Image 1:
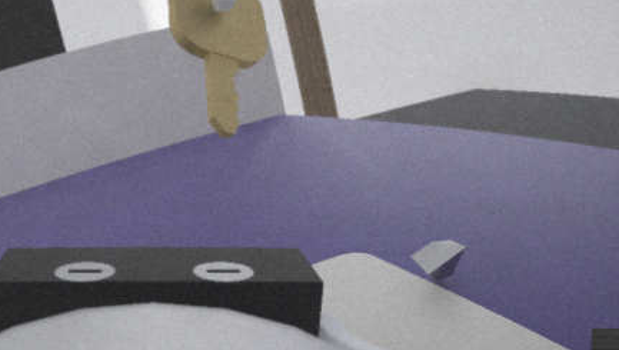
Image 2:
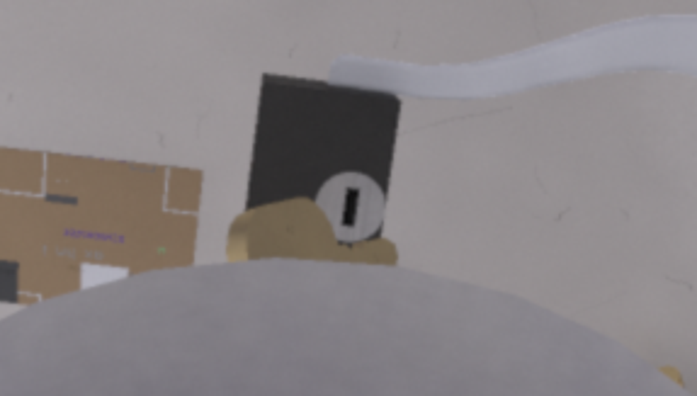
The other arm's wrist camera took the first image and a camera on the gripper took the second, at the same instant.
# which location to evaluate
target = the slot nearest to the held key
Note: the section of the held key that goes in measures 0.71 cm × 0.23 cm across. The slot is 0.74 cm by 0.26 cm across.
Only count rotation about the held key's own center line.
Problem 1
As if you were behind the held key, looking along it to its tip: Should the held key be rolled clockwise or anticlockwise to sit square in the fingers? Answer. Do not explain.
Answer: clockwise
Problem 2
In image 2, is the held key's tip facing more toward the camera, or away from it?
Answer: away
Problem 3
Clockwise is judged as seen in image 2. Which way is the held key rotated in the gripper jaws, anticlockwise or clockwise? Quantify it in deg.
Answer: anticlockwise, 17°
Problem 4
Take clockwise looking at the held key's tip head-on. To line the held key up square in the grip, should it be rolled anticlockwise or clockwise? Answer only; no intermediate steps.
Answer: anticlockwise
